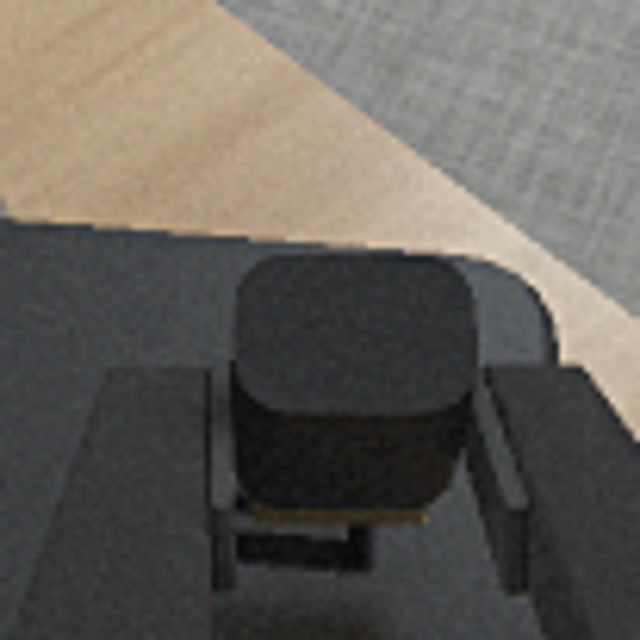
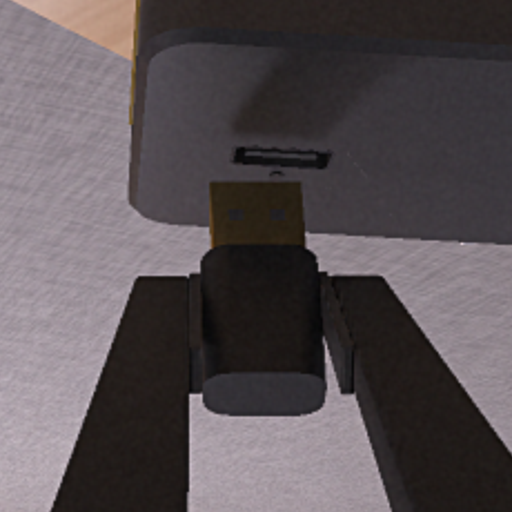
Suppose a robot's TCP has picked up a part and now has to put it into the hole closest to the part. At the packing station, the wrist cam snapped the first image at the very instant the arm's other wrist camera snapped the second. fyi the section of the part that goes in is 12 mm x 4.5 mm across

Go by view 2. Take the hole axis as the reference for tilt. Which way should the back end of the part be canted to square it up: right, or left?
It should be canted left.
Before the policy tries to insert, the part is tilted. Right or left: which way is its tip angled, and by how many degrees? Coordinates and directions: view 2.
Left, 3 degrees
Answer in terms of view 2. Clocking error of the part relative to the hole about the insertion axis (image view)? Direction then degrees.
CCW 5 deg
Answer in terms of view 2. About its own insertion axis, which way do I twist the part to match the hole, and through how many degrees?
Clockwise, through 5 degrees.
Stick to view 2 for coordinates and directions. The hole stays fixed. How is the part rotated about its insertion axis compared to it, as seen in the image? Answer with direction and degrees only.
counterclockwise 5 degrees
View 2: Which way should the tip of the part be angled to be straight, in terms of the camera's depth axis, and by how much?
Toward the camera, 14°
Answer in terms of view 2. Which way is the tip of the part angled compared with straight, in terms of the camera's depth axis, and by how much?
Away from the camera, 14°
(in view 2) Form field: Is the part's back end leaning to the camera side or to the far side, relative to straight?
The back end leans 14° to the camera side.
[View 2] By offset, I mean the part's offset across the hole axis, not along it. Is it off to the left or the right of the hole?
left
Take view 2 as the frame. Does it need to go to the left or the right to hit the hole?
right
